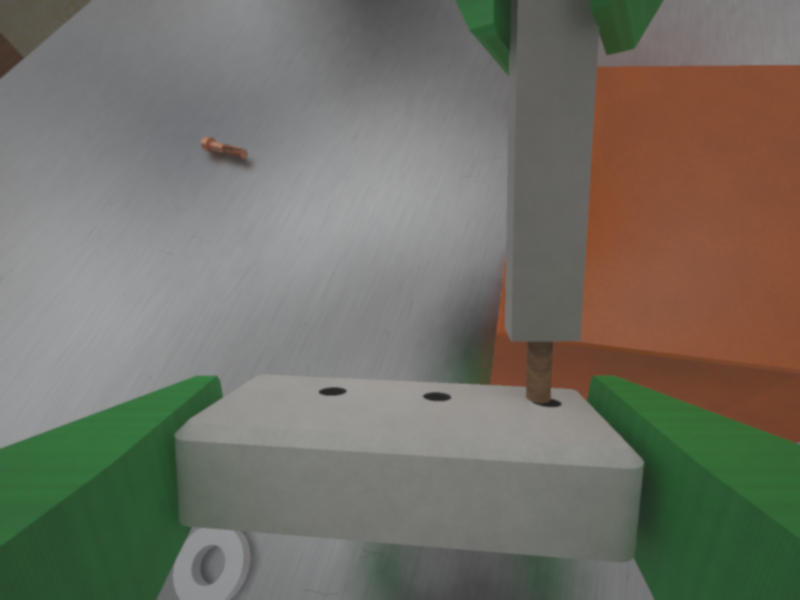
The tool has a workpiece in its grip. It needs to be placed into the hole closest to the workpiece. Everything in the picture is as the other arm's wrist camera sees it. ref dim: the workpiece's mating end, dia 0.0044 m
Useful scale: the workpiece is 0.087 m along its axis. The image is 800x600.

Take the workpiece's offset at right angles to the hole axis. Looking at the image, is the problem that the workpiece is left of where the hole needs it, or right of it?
It's left of it.

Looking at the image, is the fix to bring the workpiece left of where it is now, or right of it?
The fix is to bring it right.

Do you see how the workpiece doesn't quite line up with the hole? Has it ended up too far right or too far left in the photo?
It's ended up too far left.

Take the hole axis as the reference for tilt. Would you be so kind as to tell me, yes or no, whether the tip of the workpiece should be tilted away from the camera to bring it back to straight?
No
